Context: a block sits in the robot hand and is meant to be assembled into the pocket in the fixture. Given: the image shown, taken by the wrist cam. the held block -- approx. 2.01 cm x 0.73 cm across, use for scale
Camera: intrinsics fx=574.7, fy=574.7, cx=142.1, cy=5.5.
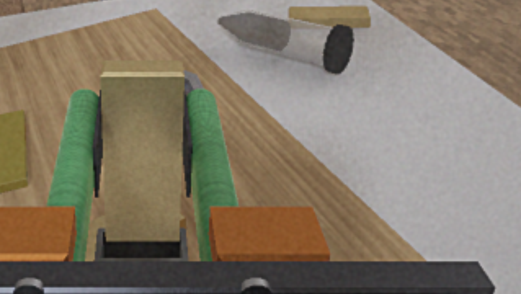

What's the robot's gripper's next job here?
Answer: Shift the block 0.001 m towards the camera. Then slide it straight in.

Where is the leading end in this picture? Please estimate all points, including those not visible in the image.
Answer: [142, 233]

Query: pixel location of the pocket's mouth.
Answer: [141, 244]

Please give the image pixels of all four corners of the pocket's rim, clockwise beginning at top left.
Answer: [102, 231], [180, 231], [182, 258], [100, 258]

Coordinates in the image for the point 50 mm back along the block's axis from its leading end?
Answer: [142, 77]

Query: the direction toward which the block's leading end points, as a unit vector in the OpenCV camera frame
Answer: [0.00, 0.92, 0.39]

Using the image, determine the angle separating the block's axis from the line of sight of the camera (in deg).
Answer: 46°

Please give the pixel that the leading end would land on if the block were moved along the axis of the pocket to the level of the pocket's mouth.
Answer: [142, 242]

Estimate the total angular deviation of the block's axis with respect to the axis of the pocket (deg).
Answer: 0°
